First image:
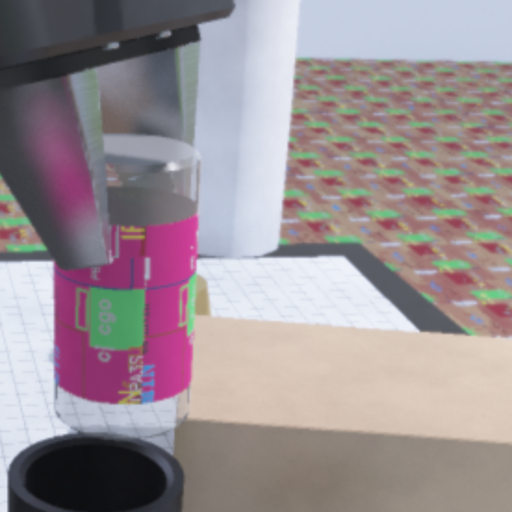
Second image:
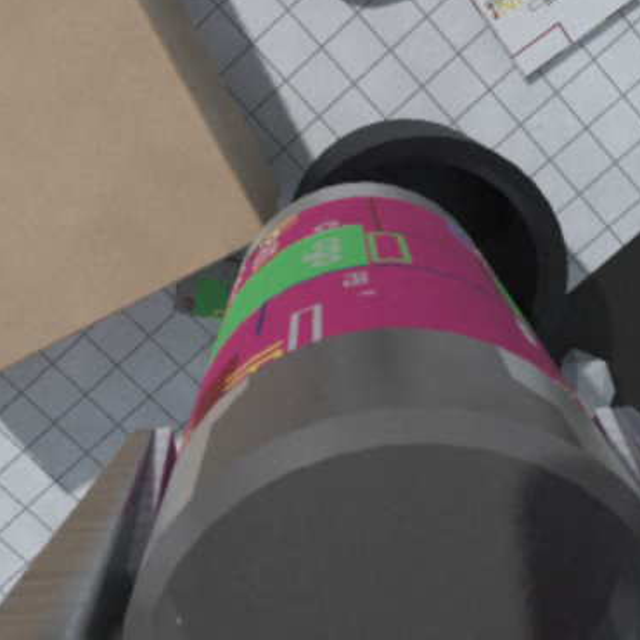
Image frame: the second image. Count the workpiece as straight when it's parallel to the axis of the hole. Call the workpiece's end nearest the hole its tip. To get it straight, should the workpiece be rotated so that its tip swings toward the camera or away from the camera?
Away from the camera

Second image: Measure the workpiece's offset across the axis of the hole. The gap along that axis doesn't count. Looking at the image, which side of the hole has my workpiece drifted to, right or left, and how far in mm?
Left, 13.6 mm

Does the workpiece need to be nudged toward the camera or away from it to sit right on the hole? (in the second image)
Away from it

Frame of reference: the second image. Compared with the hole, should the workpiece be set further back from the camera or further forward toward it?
Further back

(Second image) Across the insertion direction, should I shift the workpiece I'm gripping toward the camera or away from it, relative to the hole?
I should shift it away from the camera.
